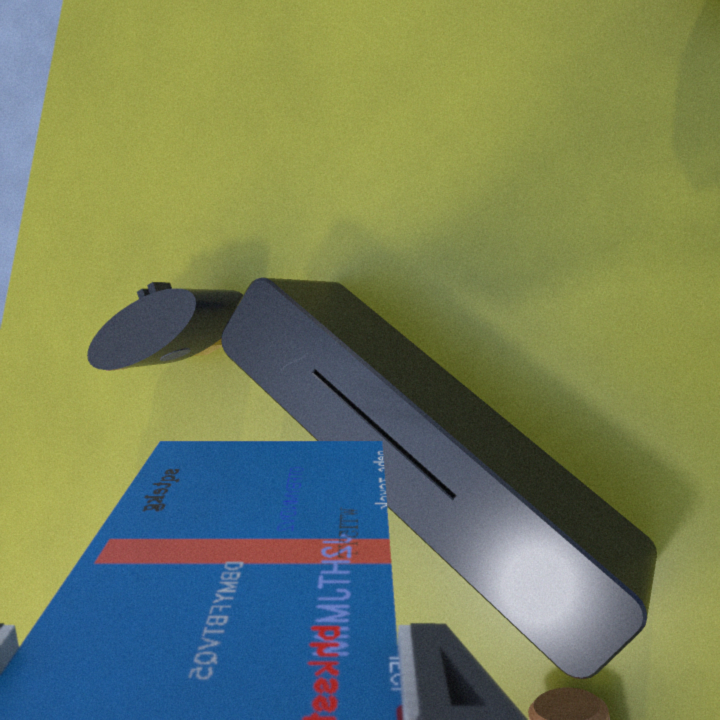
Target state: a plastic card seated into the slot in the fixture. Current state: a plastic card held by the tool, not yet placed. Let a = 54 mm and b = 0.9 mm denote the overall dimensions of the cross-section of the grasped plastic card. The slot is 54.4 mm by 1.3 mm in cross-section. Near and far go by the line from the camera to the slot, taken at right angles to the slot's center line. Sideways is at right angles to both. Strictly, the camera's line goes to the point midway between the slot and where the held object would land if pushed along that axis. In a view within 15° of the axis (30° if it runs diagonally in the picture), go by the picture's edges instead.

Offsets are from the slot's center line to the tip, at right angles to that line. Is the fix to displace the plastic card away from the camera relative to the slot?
No
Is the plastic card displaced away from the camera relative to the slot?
Yes
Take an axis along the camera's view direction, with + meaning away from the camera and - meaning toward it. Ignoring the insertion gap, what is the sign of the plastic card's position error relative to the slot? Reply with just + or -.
+
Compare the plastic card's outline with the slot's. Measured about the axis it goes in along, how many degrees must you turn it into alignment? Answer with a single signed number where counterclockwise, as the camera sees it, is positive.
-33 degrees
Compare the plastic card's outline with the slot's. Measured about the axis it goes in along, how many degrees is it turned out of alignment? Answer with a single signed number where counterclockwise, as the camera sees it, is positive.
+33 degrees
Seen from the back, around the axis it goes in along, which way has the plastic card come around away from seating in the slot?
Counterclockwise
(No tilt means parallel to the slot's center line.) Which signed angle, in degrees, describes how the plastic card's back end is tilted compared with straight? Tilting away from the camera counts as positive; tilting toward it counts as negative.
-20°
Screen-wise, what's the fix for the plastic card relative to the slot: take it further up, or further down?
Take it further down on the screen.
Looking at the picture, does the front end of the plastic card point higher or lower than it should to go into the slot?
higher
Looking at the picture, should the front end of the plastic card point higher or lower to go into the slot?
lower
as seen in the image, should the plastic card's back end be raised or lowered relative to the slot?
it should be raised.
